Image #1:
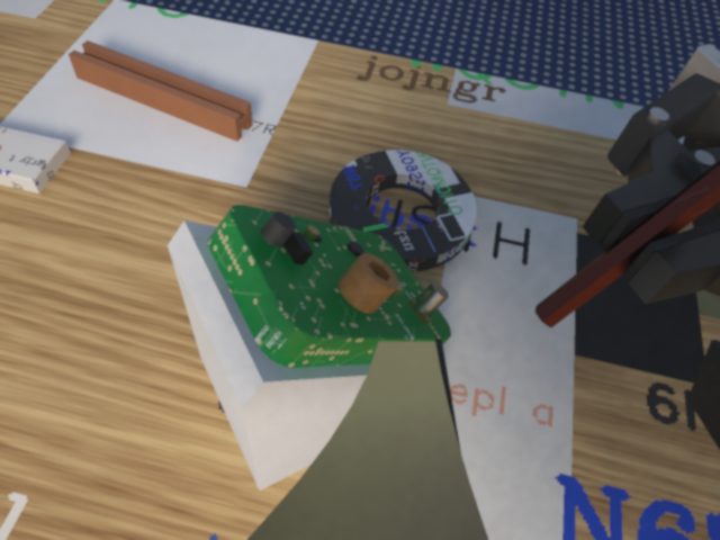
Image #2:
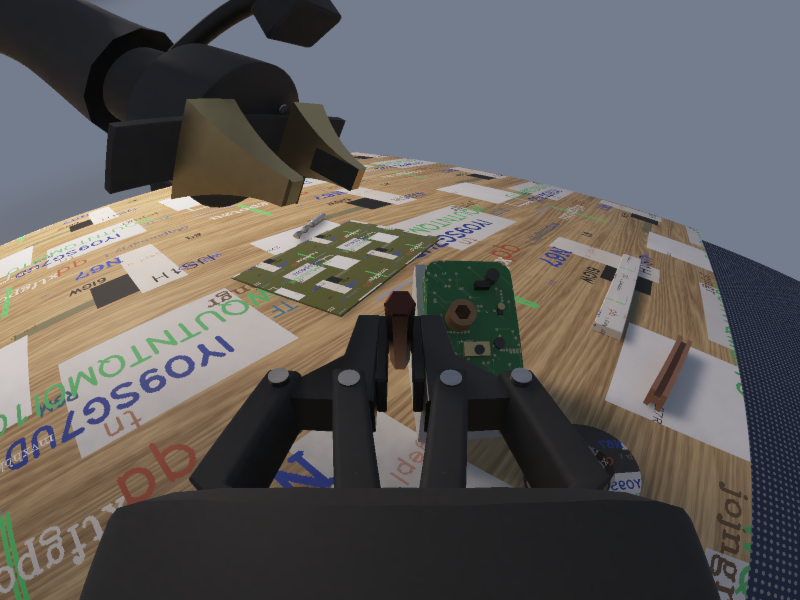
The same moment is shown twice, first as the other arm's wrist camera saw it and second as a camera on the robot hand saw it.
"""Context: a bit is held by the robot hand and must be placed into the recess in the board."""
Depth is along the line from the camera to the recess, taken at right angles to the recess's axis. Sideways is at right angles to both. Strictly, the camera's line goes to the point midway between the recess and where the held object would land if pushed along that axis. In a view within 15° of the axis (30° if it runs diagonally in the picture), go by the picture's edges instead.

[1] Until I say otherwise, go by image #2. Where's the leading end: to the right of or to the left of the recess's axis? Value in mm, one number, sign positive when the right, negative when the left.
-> -11.8
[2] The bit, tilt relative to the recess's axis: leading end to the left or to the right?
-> Right
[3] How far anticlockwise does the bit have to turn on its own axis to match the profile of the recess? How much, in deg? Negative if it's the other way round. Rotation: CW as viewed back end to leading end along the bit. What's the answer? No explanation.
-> +1
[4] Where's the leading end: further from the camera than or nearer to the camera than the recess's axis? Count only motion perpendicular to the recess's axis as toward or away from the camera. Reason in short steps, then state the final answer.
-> Image #2: leading end at (399, 361), recess at (462, 312)
Image #1: leading end at (542, 317), recess at (379, 270)
Let g be the gap along the axis, d the offset away from image #2's camera, and s the offset to the right in image #2
s ≈ -11.8 mm
In image #2 it looks -24.8 mm out along the axis: 0.41 g + 0.91 d + 0.09 s = -24.8
In image #1 it looks 17.1 mm out along the axis: 0.92 g - 0.2 d + 0.35 s = 17.1
Solving: g = 15.9 mm, d = -33.2 mm
=> Nearer
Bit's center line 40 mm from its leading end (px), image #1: (696, 198)
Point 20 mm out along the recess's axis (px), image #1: (435, 208)
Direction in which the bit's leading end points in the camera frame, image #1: [-0.63, 0.63, 0.45]
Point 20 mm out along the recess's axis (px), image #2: (475, 292)
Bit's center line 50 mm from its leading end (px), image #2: (399, 307)
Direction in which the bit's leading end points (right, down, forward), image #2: [0.00, 0.37, 0.93]
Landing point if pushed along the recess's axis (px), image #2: (397, 370)
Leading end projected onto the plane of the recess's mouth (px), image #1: (494, 360)
